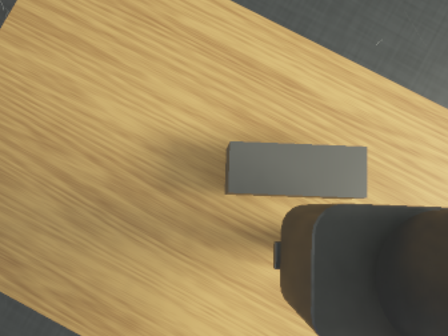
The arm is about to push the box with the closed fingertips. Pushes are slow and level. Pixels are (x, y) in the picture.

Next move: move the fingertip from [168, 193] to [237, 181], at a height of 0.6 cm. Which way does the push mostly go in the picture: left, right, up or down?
right

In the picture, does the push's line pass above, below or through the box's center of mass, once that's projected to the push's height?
Through it

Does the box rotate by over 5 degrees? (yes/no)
no
